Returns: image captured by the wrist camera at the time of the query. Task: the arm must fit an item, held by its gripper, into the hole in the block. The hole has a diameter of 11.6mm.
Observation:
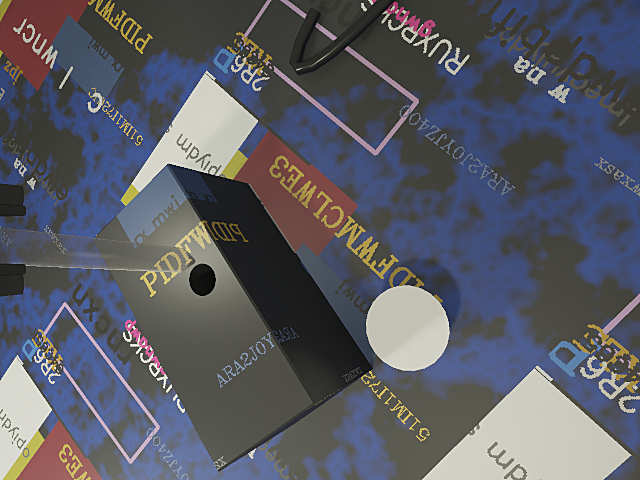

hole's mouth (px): [202, 279]
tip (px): [192, 261]
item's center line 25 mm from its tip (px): [142, 257]
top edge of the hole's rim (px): [202, 263]
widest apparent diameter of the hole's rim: 32 px
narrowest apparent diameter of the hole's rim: 27 px
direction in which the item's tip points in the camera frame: [0.39, 0.09, 0.92]
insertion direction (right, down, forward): [0.40, 0.04, 0.91]
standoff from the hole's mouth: 5.3 mm
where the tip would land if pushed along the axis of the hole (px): [202, 261]
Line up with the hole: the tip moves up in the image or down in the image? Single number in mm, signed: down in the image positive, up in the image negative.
6.6
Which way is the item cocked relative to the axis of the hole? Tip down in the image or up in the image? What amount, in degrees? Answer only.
2.8 degrees down
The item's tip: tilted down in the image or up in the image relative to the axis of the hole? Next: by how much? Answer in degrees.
2.8 degrees down
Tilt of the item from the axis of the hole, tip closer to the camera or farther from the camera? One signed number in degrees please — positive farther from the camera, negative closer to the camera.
0.7
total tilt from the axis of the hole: 2.9 degrees
